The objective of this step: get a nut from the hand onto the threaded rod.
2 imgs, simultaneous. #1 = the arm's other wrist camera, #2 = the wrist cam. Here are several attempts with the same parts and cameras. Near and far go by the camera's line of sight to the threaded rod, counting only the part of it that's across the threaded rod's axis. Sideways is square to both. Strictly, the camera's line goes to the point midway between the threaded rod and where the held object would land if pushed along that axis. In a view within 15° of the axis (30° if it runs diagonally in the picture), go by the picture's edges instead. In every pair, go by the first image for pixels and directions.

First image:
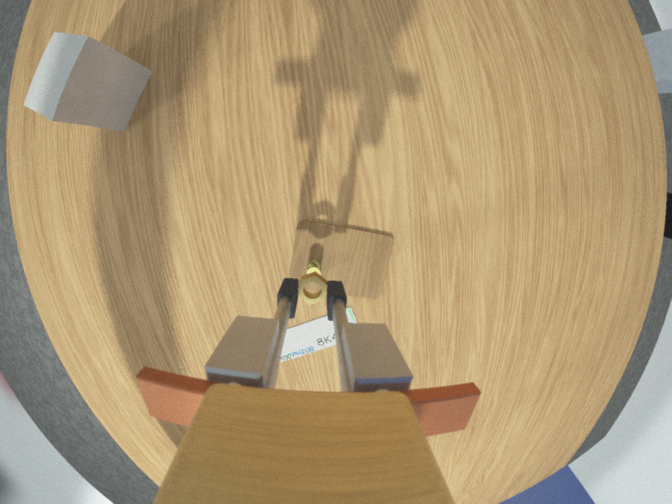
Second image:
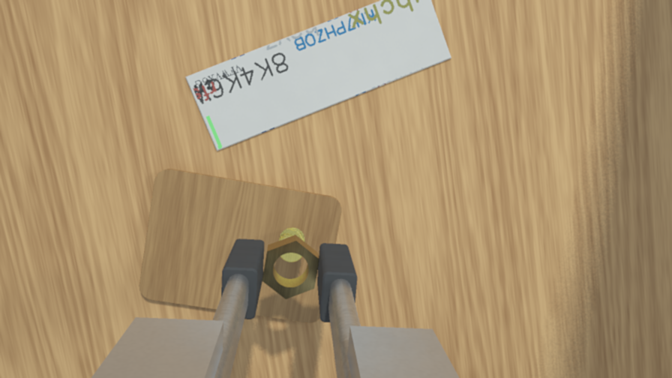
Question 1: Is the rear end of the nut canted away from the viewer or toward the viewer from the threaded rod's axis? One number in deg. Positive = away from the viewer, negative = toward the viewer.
-1

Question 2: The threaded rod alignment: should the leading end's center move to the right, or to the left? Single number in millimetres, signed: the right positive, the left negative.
0.0
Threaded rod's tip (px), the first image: (313,273)
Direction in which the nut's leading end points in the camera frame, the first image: [-0.03, -0.25, 0.97]

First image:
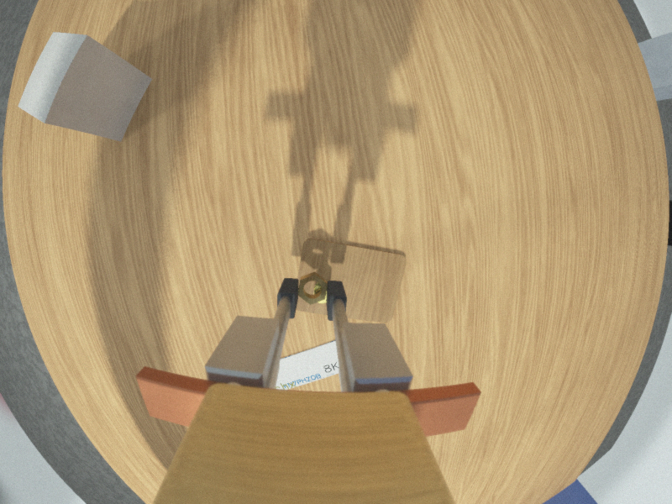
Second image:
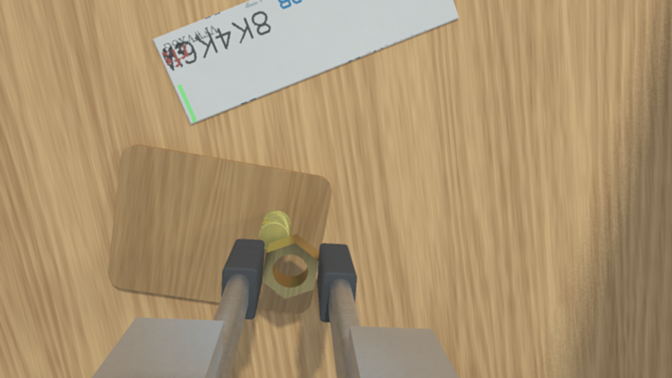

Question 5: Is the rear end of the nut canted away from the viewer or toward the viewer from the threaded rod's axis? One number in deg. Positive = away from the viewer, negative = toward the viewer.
-3

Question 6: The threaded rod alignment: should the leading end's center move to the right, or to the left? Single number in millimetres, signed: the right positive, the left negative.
5.7
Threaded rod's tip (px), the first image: (321,296)
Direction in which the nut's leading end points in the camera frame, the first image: [-0.10, -0.13, 0.99]

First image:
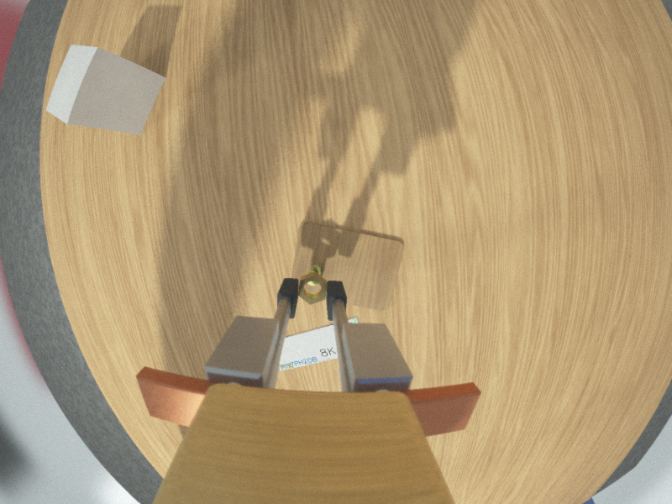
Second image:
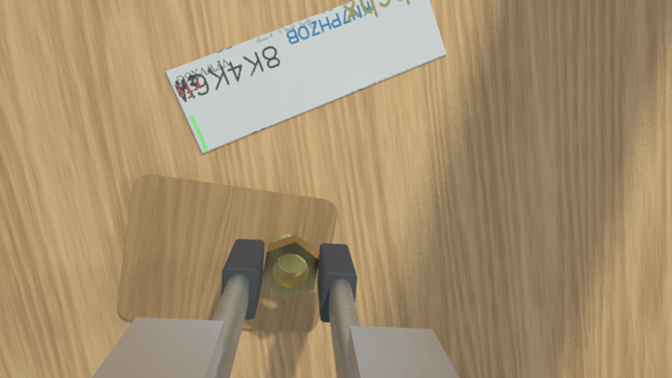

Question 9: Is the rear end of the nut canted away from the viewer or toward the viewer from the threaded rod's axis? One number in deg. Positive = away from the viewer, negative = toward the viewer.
-6

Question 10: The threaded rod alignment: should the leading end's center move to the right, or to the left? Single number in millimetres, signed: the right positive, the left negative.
-2.2
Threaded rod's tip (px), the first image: (312,278)
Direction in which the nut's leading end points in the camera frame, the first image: [-0.07, -0.19, 0.98]

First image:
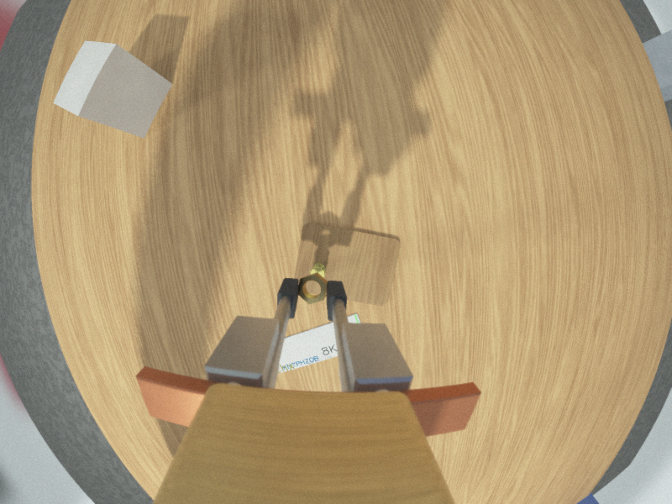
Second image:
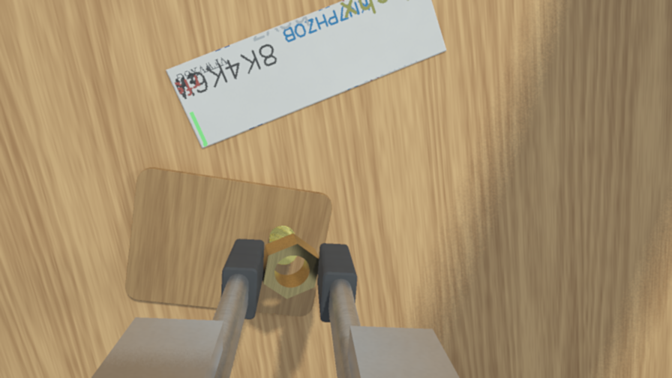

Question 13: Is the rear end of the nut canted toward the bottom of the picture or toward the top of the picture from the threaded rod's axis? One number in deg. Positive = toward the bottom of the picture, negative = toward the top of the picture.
-4

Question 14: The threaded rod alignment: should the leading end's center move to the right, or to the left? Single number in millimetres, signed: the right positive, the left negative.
0.5
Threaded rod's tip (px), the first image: (317,274)
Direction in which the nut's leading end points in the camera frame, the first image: [0.11, -0.06, 0.99]

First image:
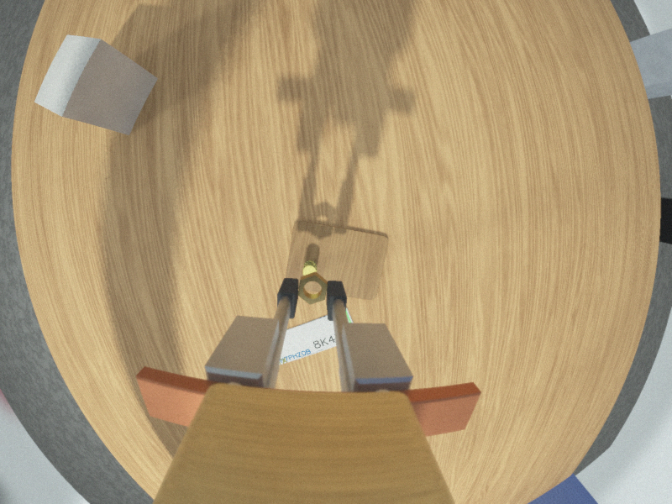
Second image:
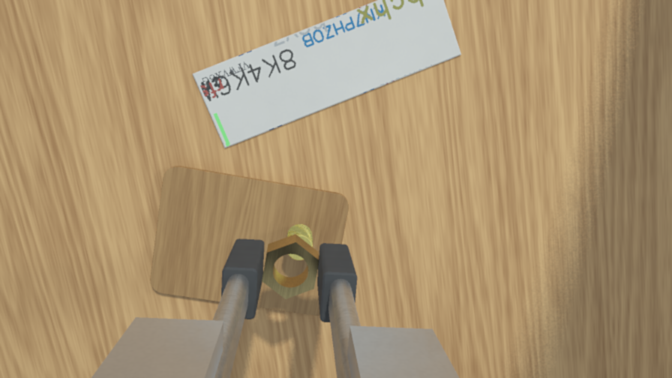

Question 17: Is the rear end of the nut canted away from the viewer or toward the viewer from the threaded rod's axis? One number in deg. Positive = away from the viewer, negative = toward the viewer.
-1

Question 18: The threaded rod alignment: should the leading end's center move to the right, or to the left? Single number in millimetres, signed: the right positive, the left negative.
-2.9
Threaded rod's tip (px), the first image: (309,272)
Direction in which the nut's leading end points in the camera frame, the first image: [-0.05, -0.17, 0.98]
